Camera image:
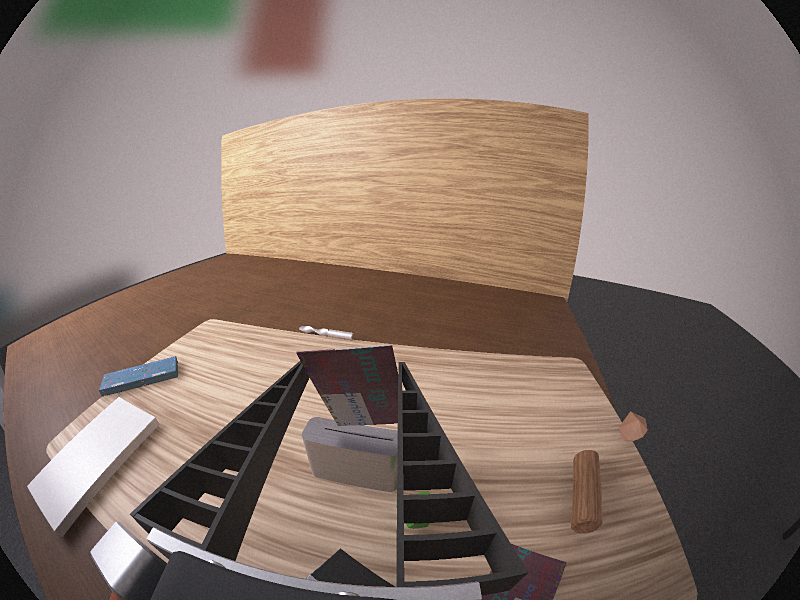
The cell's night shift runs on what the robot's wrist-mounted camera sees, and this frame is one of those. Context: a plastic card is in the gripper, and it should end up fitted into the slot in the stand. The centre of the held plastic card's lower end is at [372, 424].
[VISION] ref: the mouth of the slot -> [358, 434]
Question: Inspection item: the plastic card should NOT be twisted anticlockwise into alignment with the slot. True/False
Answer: True

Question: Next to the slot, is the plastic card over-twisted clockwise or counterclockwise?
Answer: counterclockwise

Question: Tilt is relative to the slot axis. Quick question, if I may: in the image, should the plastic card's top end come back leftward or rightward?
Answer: It should come back 11° rightward.

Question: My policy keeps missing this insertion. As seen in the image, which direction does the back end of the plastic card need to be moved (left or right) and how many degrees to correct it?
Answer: Right, 11 degrees

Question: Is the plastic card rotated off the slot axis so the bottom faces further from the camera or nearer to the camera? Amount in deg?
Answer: further, 15°

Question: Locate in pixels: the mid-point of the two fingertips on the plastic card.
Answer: [352, 370]

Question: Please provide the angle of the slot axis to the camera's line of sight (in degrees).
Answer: 42°

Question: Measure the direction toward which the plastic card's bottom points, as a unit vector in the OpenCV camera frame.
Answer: [0.12, 0.78, 0.61]

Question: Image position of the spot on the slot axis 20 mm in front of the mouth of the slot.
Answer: [356, 416]

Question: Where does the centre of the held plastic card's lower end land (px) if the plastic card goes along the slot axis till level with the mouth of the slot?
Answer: [372, 434]

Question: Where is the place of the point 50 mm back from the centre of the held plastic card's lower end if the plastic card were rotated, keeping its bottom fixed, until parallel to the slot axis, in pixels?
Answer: [371, 371]
